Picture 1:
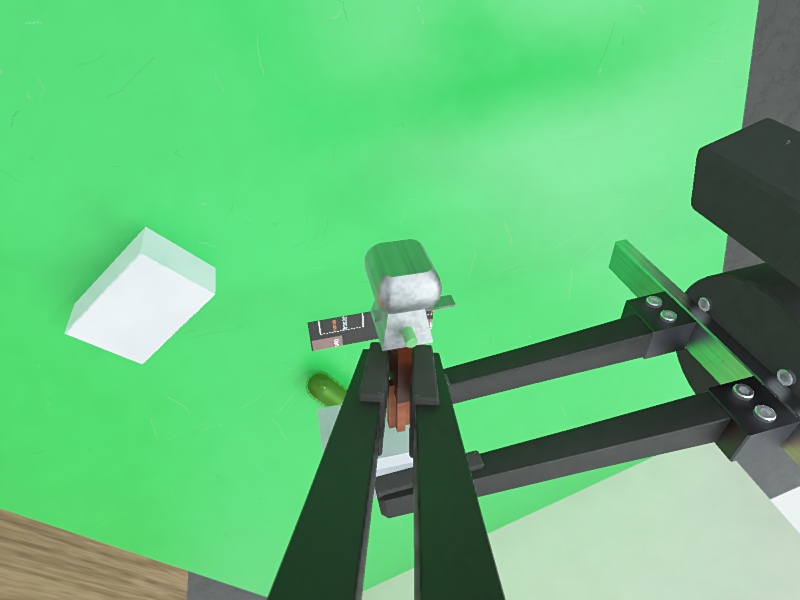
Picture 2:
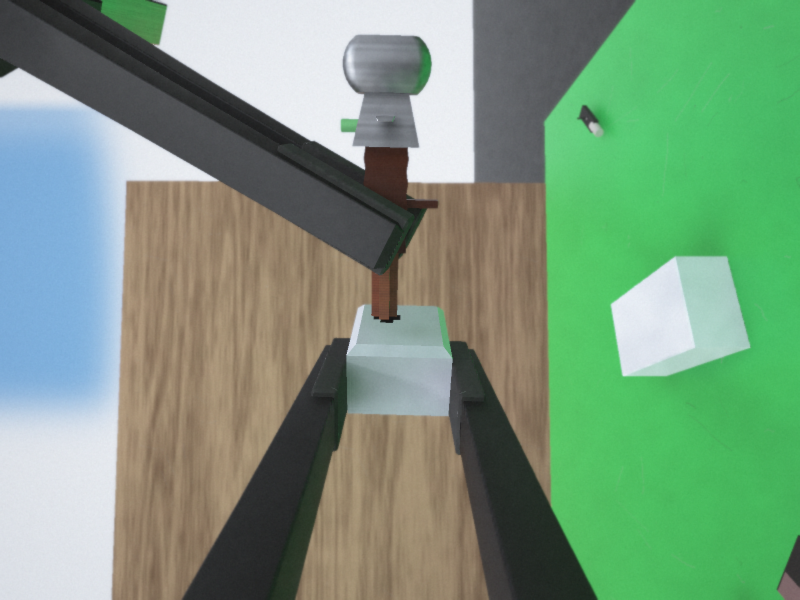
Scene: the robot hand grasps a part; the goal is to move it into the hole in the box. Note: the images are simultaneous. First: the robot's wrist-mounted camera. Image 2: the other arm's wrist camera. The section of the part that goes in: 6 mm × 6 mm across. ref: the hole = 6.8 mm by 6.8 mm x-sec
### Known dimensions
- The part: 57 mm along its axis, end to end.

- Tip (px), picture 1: (398, 423)
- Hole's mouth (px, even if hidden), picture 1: (359, 441)
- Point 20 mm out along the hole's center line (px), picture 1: (356, 396)
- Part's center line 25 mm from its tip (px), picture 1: (399, 363)
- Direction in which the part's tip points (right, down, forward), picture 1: [-0.01, 0.76, 0.65]
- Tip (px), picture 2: (384, 314)
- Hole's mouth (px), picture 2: (387, 317)
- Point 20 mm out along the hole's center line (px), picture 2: (388, 242)
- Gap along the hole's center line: 5.5 mm
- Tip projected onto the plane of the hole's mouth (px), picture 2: (384, 336)
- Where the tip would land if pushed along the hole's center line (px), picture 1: (398, 434)
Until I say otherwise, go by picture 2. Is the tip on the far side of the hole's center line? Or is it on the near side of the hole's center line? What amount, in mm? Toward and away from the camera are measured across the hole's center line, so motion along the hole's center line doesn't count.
11.2 mm to the near side
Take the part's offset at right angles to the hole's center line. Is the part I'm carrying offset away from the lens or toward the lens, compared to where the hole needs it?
It's offset toward the lens.
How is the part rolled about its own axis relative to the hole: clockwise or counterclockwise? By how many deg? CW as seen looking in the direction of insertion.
1° counterclockwise
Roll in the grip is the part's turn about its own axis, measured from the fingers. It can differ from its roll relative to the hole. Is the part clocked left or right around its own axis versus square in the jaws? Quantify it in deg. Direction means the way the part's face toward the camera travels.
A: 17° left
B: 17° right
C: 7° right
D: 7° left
B
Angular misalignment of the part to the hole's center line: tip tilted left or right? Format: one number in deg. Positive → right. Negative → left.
0
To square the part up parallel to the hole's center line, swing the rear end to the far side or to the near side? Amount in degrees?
1° to the near side
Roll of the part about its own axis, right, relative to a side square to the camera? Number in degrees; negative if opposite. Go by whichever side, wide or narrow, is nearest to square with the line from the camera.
-2
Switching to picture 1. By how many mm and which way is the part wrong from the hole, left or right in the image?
11.1 mm right
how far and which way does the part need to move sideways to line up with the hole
11.1 mm left
